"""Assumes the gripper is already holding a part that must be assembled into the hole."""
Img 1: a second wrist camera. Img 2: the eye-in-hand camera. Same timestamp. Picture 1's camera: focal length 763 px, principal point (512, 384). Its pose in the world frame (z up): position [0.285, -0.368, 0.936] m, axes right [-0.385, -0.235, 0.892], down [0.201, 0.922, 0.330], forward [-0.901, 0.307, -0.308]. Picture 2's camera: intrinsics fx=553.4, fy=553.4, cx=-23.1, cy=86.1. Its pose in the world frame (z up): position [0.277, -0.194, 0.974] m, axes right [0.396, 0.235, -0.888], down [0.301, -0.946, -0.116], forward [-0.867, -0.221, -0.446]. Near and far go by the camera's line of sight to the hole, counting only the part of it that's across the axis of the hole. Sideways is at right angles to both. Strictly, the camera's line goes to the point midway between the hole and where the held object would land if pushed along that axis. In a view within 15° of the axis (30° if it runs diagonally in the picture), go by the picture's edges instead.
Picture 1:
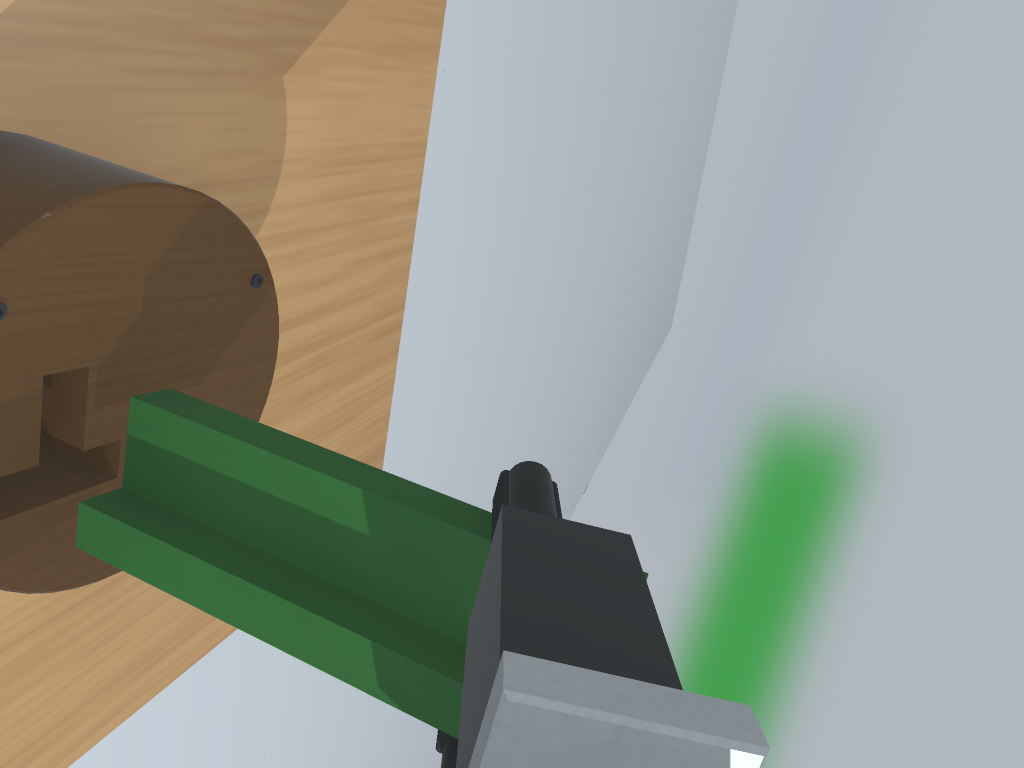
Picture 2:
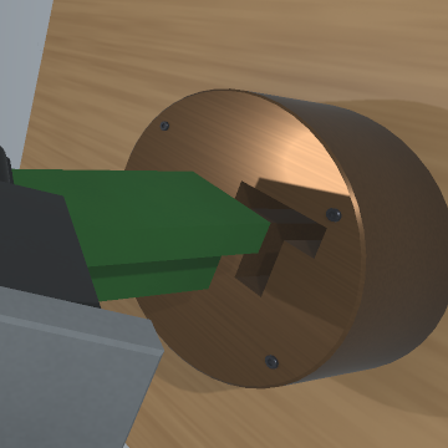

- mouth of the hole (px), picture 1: (62, 436)
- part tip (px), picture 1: (144, 458)
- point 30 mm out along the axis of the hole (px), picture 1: (152, 481)
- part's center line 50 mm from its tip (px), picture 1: (308, 529)
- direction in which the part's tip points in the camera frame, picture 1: [-0.90, -0.29, 0.32]
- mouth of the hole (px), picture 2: (263, 245)
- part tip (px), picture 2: (212, 237)
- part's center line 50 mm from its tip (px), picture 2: (102, 244)
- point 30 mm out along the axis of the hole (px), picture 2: (207, 246)
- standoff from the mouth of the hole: 20.7 mm
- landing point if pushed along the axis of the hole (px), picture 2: (250, 237)
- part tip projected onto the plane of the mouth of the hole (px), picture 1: (84, 429)
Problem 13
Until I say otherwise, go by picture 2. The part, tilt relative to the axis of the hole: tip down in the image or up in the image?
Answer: up
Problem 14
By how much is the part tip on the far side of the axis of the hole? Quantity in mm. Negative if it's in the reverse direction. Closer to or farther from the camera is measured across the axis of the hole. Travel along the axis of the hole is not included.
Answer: +5.2
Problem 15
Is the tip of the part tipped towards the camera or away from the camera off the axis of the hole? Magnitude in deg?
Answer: towards, 1.2 degrees
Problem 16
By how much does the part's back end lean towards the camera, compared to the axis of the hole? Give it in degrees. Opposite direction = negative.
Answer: -1.2
